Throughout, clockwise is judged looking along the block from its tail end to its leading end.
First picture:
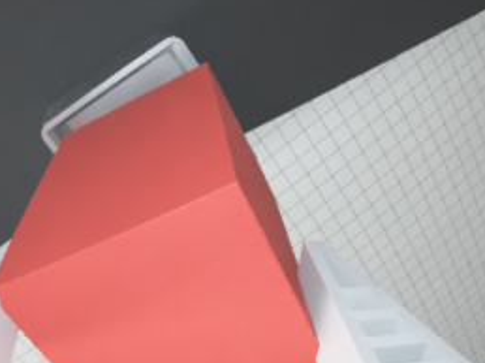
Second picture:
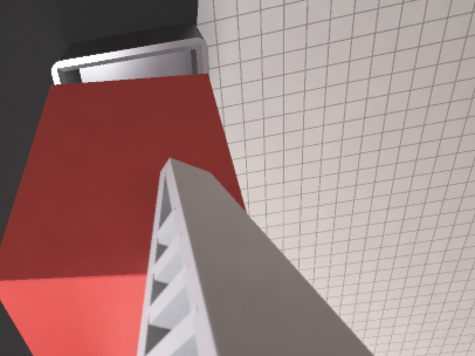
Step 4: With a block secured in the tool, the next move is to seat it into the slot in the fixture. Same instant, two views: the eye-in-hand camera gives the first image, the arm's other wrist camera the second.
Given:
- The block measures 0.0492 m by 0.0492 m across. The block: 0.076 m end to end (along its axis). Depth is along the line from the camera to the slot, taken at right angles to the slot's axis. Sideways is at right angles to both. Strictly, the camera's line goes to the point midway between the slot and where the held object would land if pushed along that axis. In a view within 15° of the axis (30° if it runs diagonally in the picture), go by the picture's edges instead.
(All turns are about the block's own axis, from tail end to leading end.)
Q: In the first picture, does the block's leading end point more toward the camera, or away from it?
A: away
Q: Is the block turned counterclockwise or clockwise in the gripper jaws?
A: counterclockwise
